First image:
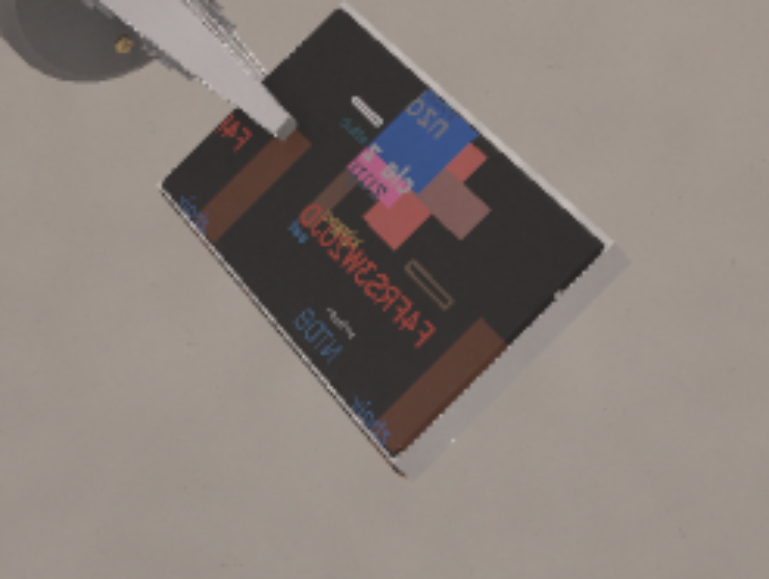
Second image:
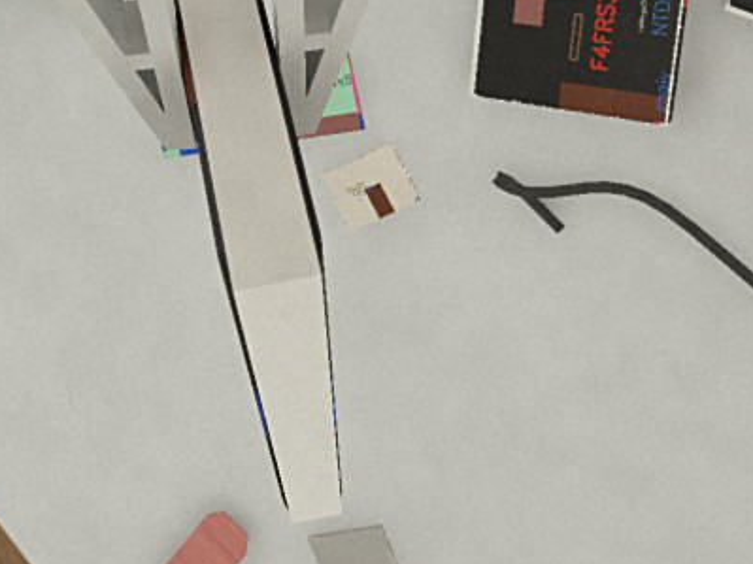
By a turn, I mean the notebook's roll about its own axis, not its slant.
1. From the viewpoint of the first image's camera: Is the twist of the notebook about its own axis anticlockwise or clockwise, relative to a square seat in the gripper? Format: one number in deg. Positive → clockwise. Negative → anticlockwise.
+4.9
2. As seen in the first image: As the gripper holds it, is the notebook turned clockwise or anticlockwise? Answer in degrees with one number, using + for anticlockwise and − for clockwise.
-4.9
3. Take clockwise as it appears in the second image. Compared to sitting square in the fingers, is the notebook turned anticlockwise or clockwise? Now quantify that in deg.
anticlockwise, 4.9°
